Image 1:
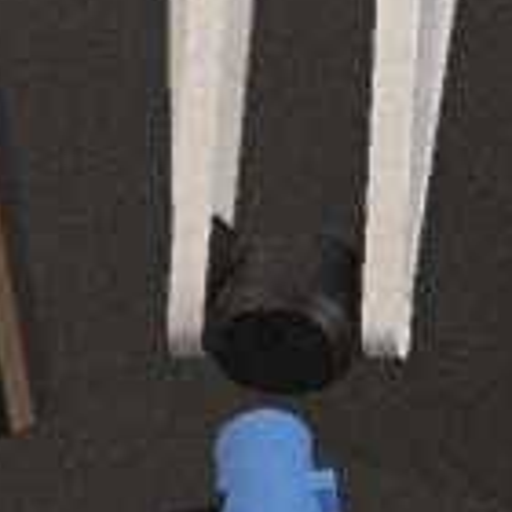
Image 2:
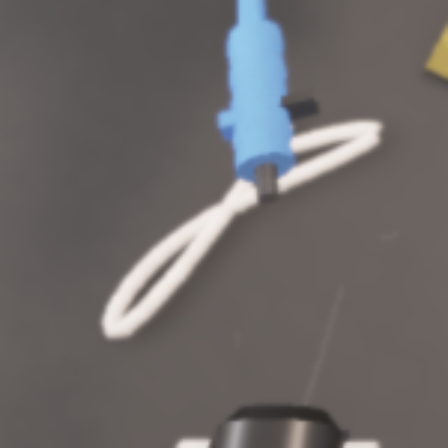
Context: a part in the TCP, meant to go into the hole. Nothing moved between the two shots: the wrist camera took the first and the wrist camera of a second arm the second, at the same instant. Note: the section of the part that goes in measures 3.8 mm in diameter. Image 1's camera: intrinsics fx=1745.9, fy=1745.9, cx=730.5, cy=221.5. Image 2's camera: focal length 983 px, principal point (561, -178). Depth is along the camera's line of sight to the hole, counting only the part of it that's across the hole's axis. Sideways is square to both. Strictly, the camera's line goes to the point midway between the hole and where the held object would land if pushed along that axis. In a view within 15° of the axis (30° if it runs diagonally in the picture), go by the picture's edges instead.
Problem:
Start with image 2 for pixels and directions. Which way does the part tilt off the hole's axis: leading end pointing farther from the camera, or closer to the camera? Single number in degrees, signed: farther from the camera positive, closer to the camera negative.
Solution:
-8
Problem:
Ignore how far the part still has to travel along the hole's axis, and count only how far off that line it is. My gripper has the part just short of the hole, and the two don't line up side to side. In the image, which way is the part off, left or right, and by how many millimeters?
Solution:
Left, 8.6 mm
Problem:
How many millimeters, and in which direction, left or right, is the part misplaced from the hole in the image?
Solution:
8.6 mm, left
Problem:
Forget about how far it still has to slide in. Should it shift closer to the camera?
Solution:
No
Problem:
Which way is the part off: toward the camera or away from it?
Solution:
Toward the camera, 5.2 mm.
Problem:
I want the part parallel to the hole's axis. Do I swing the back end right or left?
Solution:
Right
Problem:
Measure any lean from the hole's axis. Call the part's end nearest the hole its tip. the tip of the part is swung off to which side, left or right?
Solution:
right
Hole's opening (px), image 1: (266, 332)
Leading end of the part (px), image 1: (260, 417)
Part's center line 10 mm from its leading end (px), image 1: (266, 474)
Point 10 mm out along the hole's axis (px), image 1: (247, 376)
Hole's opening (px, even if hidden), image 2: (286, 409)
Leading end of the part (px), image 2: (268, 198)
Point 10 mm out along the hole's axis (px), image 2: (298, 338)
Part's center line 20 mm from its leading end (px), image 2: (259, 94)
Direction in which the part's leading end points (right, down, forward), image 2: [0.28, 0.68, -0.68]
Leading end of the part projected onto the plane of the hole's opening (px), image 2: (228, 399)
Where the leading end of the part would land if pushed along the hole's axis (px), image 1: (317, 283)
